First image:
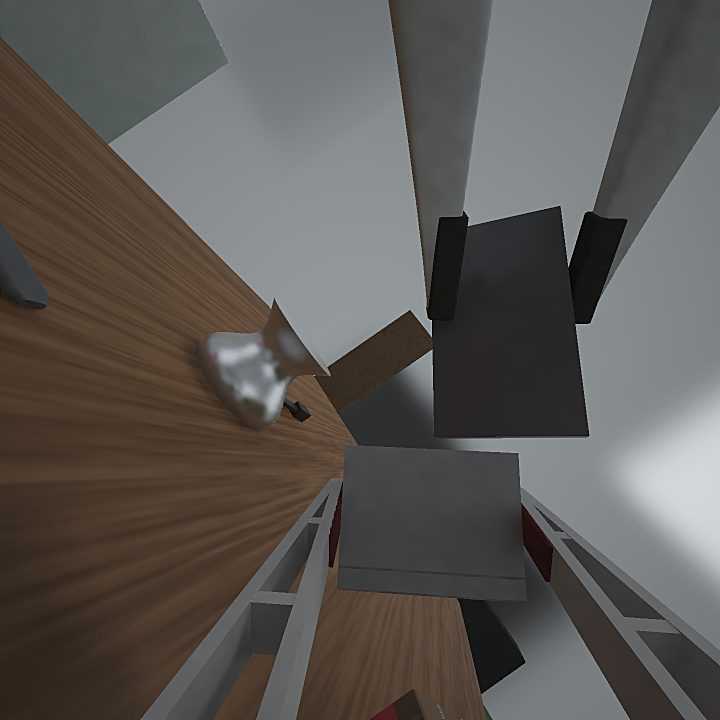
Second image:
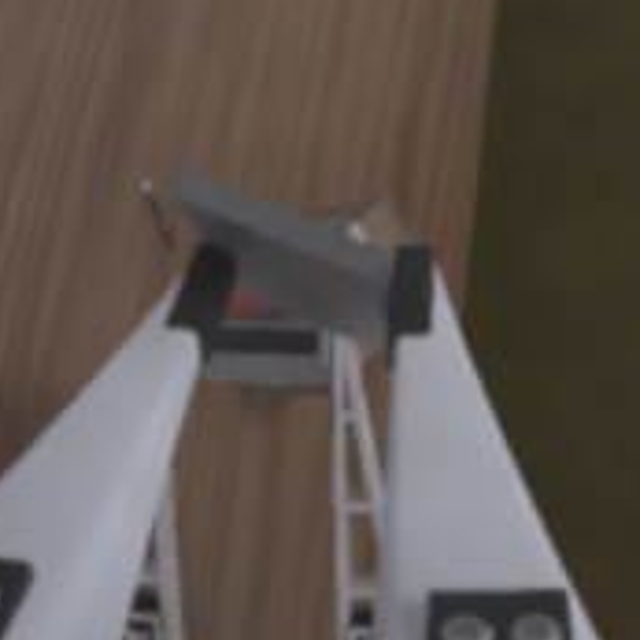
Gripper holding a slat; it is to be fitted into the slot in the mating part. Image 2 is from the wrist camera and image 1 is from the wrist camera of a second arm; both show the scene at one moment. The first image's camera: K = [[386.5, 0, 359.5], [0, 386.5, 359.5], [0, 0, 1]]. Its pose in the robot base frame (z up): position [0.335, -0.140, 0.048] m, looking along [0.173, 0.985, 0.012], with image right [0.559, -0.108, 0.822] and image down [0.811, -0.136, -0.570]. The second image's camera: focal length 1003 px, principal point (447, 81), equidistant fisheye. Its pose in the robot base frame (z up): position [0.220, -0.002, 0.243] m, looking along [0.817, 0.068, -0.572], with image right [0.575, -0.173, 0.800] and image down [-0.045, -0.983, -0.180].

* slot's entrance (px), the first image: (428, 449)
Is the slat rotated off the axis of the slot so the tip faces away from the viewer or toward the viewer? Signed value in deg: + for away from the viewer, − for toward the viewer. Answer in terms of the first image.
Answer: 0
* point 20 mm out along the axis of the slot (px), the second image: (217, 321)
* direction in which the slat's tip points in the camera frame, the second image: [0.02, 0.46, 0.89]
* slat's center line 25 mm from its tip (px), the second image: (310, 289)
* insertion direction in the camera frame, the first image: [-0.05, 0.97, -0.26]
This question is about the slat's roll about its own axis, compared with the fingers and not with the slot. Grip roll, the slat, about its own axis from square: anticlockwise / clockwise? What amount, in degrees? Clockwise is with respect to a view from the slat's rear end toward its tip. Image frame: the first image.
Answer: 22° clockwise
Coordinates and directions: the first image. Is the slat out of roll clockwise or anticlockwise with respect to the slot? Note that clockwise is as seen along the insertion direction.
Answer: clockwise
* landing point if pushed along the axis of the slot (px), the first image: (507, 454)
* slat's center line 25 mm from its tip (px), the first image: (501, 355)
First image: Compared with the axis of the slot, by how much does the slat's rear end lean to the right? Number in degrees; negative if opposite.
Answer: -1
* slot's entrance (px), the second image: (235, 339)
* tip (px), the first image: (506, 437)
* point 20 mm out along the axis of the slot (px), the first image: (428, 379)
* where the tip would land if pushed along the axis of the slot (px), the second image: (327, 320)
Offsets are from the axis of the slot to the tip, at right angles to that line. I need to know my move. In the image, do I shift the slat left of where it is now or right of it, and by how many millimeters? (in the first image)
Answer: Left of it, 22 mm
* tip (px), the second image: (325, 316)
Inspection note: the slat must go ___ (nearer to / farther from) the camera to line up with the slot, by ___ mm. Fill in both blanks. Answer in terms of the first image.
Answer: Nearer to, 10 mm
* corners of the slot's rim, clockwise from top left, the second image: (156, 323), (318, 329), (317, 355), (154, 349)
